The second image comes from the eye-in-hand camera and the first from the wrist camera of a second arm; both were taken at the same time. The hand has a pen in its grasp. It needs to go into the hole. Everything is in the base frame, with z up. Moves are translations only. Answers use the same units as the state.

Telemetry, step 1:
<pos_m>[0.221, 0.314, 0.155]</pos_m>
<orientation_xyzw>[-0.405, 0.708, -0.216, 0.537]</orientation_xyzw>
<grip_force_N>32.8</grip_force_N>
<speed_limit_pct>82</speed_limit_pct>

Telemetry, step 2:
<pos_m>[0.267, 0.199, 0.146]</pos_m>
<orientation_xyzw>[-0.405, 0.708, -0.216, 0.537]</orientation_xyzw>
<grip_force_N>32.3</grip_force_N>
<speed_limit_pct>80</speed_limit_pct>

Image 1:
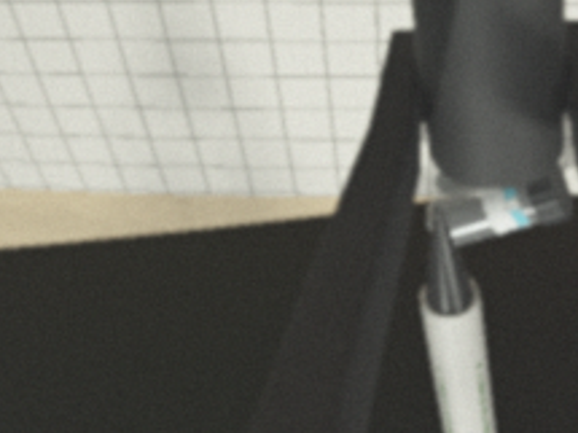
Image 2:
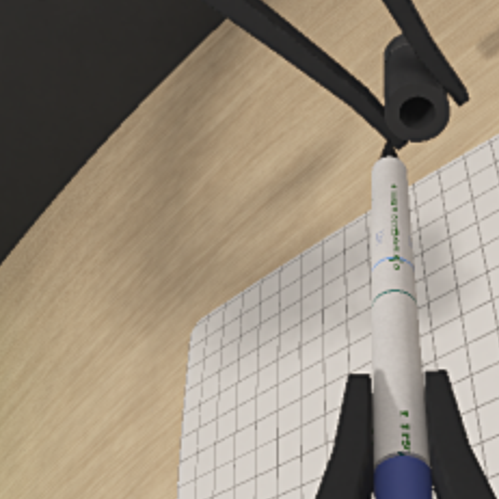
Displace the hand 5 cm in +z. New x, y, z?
[0.267, 0.199, 0.196]
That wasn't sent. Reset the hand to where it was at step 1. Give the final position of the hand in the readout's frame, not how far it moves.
[0.221, 0.314, 0.155]
